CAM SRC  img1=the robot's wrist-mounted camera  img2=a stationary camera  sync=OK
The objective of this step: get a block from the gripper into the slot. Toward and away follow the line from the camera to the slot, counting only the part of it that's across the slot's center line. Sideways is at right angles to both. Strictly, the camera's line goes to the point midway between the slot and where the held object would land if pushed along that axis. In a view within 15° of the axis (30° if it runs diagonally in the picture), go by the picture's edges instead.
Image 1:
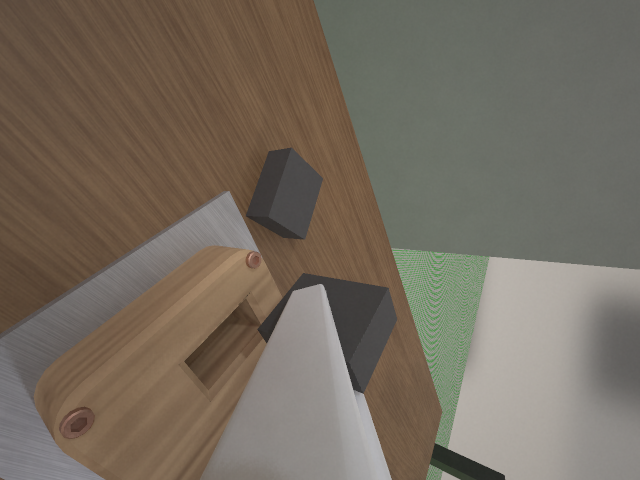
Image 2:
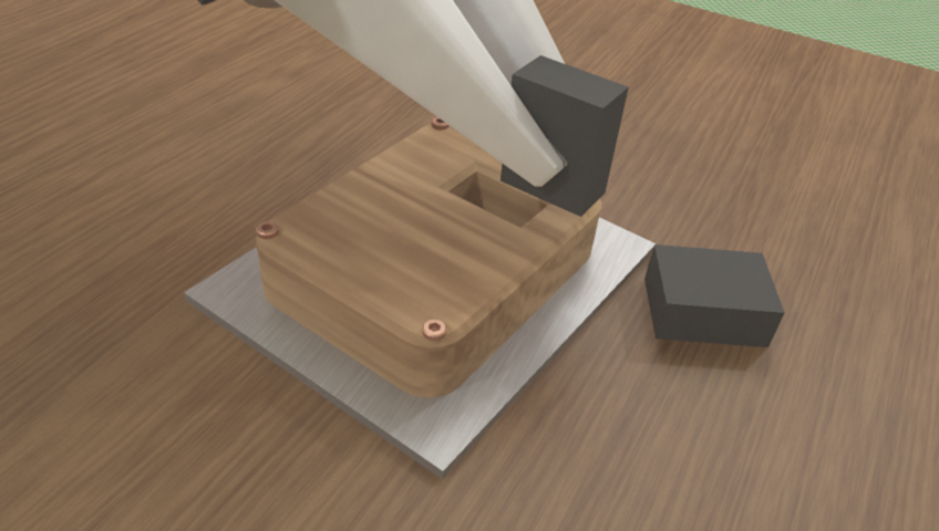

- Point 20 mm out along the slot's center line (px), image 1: [274, 362]

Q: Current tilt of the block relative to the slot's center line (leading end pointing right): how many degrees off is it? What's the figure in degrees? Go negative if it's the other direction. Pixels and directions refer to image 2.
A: 0

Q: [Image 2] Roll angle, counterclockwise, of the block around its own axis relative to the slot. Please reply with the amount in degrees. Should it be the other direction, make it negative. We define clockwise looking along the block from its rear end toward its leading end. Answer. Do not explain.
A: 2

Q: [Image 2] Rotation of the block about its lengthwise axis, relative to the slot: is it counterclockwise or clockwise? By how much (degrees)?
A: Counterclockwise, 2°
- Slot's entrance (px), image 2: [498, 193]
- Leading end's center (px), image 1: [289, 313]
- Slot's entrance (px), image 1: [231, 343]
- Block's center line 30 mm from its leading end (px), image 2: [568, 92]
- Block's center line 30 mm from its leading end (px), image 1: [365, 334]
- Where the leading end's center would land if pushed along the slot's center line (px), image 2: [547, 218]
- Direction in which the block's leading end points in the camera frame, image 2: [-0.07, 0.75, 0.66]
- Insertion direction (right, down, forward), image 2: [-0.07, 0.75, 0.66]
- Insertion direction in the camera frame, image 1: [-0.80, -0.07, 0.60]
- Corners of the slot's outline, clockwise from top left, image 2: [447, 186], [477, 165], [548, 199], [521, 223]
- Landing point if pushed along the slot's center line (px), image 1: [267, 306]
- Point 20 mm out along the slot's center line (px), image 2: [504, 136]
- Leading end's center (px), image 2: [552, 187]

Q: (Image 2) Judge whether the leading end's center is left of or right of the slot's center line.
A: Right

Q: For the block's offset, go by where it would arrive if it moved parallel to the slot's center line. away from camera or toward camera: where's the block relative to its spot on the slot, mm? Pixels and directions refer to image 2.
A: toward camera, 10 mm

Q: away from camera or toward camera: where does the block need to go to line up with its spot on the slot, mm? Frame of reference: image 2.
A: away from camera, 10 mm

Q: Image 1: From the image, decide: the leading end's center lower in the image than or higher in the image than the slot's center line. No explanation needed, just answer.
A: Higher

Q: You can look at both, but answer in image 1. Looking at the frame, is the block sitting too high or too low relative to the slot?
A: Too high
